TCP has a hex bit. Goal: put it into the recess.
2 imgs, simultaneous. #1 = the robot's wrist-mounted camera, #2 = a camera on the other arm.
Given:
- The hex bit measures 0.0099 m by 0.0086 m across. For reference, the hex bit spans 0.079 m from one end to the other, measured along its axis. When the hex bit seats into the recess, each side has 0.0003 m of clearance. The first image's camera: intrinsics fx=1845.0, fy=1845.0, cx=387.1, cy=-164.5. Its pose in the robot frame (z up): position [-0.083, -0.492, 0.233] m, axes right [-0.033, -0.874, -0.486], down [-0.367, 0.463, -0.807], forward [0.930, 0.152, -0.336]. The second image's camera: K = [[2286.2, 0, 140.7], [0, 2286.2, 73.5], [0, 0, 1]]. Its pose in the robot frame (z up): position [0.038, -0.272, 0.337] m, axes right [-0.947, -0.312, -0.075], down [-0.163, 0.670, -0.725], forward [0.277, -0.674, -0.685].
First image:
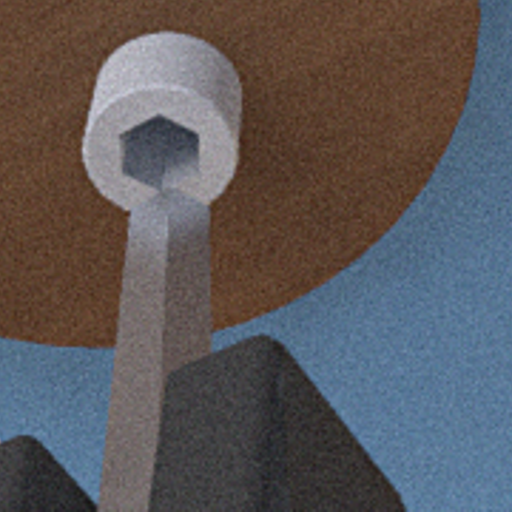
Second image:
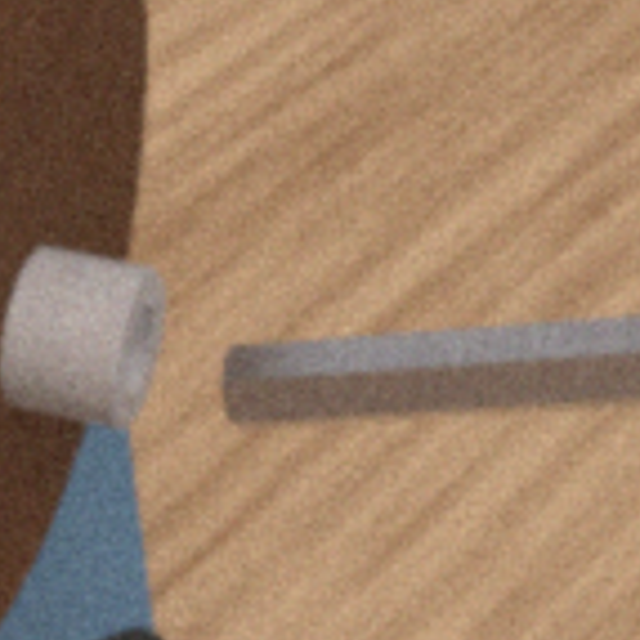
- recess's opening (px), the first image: (160, 153)
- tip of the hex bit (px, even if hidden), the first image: (170, 227)
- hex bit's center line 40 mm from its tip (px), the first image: (164, 372)
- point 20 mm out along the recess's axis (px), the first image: (144, 253)
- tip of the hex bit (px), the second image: (231, 389)
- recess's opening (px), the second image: (140, 348)
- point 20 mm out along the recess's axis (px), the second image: (318, 385)
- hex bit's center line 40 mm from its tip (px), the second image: (603, 363)
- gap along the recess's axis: 10.2 mm
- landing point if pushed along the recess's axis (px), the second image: (143, 370)
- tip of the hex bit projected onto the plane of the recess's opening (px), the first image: (177, 177)

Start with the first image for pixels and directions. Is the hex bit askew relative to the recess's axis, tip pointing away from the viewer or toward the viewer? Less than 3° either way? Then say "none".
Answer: away

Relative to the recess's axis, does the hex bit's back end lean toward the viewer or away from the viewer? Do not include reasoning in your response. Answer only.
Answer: toward

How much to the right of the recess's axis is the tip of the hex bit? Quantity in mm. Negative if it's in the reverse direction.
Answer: 2.3

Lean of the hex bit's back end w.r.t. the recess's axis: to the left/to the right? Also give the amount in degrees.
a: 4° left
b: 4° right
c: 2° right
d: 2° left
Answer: c

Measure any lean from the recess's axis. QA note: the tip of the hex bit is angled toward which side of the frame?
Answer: Left

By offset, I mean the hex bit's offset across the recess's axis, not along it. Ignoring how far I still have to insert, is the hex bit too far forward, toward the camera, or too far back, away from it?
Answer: It's too far back.

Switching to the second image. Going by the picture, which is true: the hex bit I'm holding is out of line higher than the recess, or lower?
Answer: lower

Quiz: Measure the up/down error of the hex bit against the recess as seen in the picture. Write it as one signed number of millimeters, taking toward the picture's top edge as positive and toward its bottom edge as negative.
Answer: -2.3 mm
